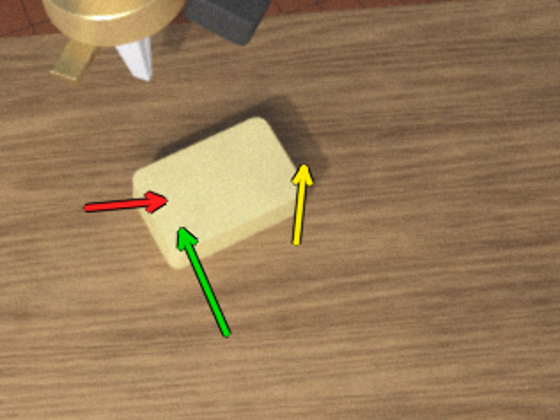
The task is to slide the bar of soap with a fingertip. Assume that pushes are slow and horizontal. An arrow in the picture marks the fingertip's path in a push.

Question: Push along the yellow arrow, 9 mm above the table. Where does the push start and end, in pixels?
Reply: From [296, 242] to [304, 168]

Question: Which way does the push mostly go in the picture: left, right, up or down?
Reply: up

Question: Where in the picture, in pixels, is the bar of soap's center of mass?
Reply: [217, 192]

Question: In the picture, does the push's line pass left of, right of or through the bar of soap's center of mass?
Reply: Right of it

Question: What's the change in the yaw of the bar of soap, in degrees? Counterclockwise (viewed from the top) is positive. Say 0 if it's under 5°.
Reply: 25
